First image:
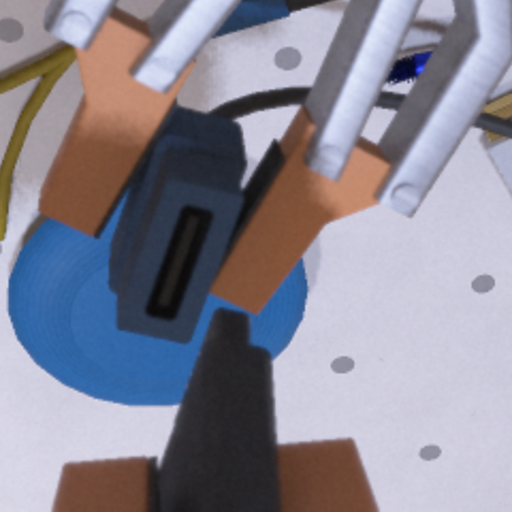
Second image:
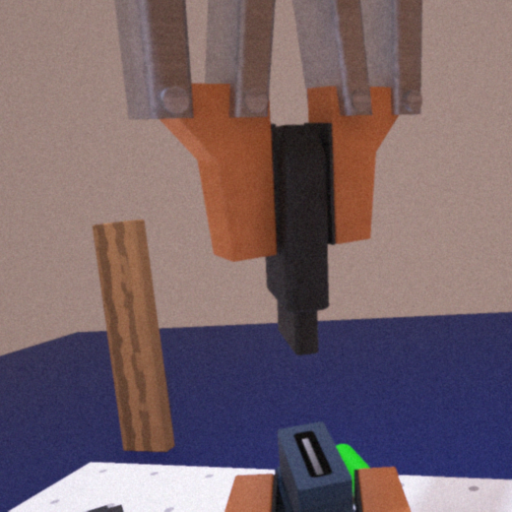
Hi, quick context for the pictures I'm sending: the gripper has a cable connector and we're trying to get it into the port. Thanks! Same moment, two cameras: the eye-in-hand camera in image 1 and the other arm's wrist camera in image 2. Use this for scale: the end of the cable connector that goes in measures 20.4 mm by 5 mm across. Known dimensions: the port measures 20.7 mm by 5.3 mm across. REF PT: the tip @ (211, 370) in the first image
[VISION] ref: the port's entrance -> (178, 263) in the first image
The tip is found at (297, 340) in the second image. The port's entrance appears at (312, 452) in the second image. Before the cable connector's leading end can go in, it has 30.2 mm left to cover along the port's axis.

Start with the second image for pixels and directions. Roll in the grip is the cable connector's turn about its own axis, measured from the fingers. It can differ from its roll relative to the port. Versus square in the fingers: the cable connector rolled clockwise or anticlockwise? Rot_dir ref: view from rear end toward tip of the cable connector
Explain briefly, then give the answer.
Across its tip, its midline runs from (286, 341) to (308, 339)
Square in the fingers, that would run from (287, 342) to (306, 338)
So it's rolled about 19° clockwise
=> clockwise
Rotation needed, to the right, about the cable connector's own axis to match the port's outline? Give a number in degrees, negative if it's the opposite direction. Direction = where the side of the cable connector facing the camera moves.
-1
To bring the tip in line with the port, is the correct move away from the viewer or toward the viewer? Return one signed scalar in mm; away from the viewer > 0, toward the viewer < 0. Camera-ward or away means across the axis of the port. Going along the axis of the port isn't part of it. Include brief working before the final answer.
The second image: tip at (297, 340), port at (312, 452)
The first image: tip at (211, 370), port at (178, 263)
Let g be the gap along the axis, d the offset away from the second image's camera, and s the offset to the right in the second image
s ≈ -1.9 mm
In the second image it looks 23.8 mm out along the axis: 0.86 g + 0.51 d = 23.8
In the first image it looks 3.7 mm across the axis (right is positive): -0.51 d - 0.86 s = 3.7
Solving: g = 30.1 mm, d = -4.1 mm
=> 4.1
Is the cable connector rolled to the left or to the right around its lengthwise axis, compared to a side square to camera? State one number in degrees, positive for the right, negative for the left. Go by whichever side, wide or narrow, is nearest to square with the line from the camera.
12
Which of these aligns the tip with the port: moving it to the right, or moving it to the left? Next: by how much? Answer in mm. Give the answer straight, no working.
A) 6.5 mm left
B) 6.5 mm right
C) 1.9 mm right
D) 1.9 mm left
C
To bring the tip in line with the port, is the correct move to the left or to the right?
right
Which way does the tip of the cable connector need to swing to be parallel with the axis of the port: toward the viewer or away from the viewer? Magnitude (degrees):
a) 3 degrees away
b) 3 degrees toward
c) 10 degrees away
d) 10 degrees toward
a
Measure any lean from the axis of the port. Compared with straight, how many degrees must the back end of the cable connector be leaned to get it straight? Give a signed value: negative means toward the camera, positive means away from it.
-3°
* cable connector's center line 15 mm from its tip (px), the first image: (211, 451)
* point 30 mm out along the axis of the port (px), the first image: (184, 387)
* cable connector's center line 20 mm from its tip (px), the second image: (294, 252)
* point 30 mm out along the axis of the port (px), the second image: (305, 334)
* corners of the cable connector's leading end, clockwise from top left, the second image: (277, 329), (298, 327), (319, 353), (296, 356)
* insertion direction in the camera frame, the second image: [0.04, 0.98, 0.21]
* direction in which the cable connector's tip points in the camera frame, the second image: [0.02, 0.99, 0.15]
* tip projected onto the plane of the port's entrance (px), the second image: (304, 462)
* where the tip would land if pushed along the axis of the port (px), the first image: (202, 247)
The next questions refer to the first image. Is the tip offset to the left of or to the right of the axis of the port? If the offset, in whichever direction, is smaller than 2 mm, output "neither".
right
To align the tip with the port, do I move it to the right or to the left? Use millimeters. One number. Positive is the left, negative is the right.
3.7
